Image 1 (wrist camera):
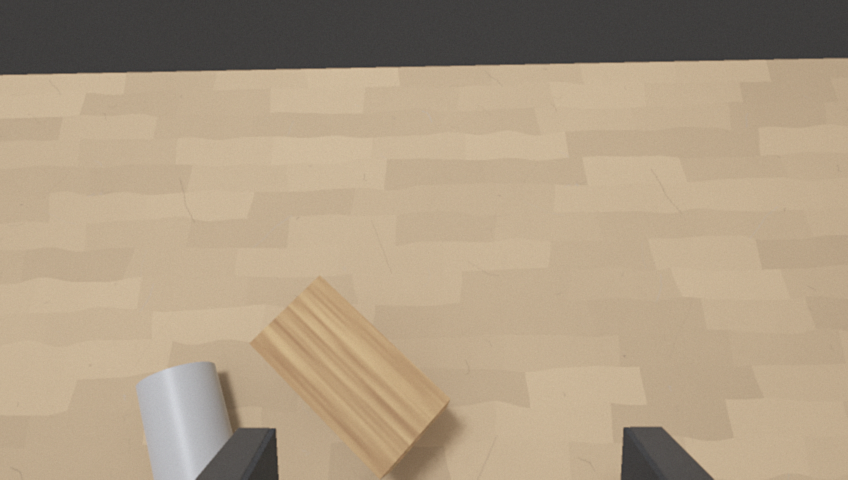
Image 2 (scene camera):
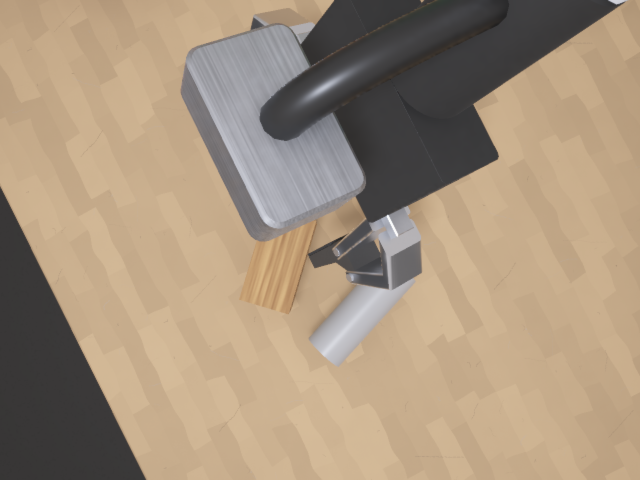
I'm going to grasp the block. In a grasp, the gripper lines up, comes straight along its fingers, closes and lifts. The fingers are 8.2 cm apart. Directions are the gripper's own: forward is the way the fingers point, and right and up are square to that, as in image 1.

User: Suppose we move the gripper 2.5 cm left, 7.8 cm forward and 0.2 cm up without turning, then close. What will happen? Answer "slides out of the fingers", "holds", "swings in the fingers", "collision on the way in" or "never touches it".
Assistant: collision on the way in

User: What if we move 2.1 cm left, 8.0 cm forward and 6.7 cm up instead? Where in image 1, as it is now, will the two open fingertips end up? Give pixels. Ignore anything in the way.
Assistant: (271, 172) and (496, 170)

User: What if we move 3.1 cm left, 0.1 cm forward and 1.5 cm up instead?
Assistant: (146, 407) and (492, 406)
